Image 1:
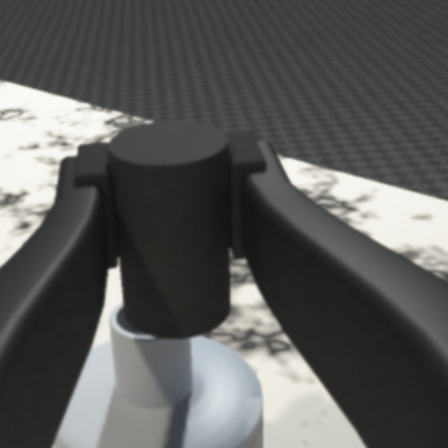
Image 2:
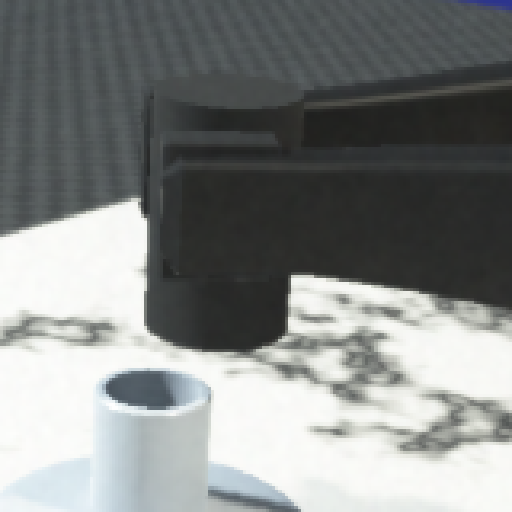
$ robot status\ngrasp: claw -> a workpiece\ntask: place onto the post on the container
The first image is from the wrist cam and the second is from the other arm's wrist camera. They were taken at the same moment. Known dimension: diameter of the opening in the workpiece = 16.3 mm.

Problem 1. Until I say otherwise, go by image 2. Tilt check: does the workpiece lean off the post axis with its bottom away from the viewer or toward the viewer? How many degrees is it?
0.0°
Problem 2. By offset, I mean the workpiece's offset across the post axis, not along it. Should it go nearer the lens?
Yes
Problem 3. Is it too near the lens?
No
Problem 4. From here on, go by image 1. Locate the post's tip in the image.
(149, 315)
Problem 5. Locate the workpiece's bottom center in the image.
(177, 308)
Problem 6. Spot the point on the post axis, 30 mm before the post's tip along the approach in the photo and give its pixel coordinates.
(138, 172)
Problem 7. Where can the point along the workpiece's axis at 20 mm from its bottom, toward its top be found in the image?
(171, 208)
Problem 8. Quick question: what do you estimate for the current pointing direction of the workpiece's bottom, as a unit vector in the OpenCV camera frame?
[0.07, 0.89, 0.45]
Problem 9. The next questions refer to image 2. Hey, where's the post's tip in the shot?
(153, 389)
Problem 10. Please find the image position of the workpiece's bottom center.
(215, 326)
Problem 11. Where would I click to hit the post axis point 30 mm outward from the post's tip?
(162, 167)
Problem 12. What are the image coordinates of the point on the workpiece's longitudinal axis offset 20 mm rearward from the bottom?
(223, 181)
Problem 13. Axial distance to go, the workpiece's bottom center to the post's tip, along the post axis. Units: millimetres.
7 mm
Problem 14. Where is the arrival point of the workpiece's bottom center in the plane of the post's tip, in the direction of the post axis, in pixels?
(212, 374)
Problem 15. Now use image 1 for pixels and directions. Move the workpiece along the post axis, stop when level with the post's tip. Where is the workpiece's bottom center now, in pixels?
(178, 339)
